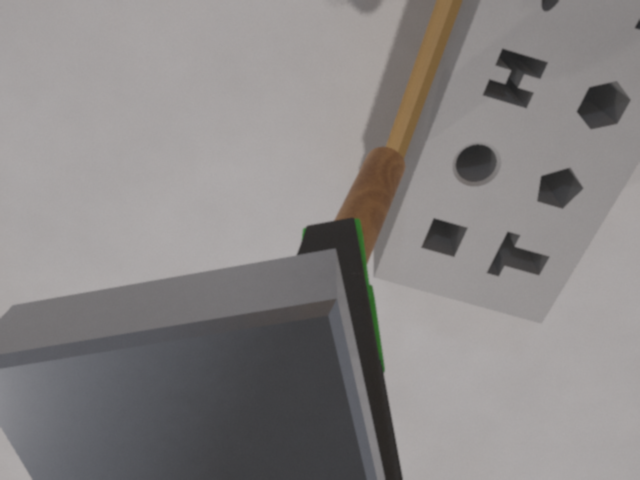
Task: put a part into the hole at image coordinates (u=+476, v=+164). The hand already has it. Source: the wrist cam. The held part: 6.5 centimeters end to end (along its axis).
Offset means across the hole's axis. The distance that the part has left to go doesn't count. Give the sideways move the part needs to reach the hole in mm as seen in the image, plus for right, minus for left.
+32 mm

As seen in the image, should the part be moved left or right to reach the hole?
Right

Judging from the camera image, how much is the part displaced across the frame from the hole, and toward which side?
32 mm toward the left

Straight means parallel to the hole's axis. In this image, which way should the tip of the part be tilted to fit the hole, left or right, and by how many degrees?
Left, 16.7 degrees

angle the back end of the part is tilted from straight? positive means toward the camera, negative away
-6.5°

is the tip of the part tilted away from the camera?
no

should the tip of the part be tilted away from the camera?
yes

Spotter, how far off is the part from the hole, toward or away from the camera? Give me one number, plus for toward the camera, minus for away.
+16 mm

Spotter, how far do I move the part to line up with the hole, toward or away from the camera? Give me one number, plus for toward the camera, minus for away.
-16 mm

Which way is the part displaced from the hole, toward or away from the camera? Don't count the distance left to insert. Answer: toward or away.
toward
